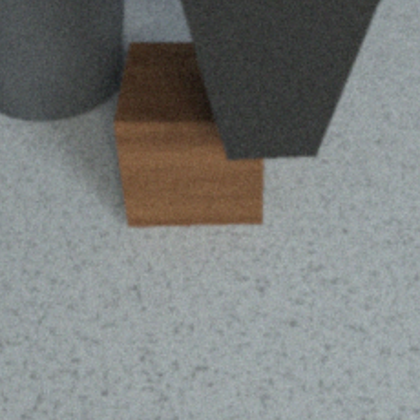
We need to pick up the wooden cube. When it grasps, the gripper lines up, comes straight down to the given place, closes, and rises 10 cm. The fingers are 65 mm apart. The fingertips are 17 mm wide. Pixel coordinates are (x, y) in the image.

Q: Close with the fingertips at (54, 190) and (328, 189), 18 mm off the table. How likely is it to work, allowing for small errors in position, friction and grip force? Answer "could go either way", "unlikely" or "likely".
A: likely
